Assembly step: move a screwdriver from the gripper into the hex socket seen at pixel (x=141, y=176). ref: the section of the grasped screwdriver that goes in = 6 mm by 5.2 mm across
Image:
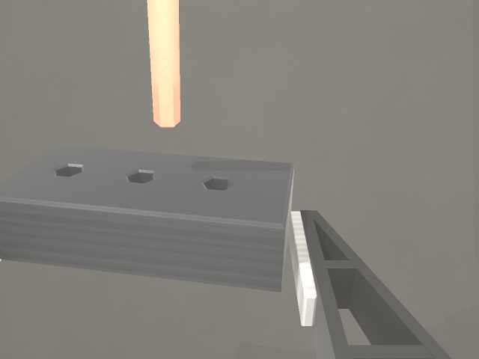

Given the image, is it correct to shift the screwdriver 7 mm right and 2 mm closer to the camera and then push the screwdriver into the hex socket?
No. That move goes the wrong way. Tilt the screwdriver's back end 11° farther from the camera, pivoting on its tip. Twist it 17° clockwise, as seen from its back end. Shift the screwdriver 7 mm left and 2 mm closer to the camera. Then push it straight in.
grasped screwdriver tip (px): (167, 122)
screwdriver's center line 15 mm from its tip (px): (165, 59)
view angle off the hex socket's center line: 65°
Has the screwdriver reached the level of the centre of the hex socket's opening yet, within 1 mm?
no
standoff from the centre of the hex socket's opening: 12 mm
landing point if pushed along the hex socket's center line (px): (169, 170)
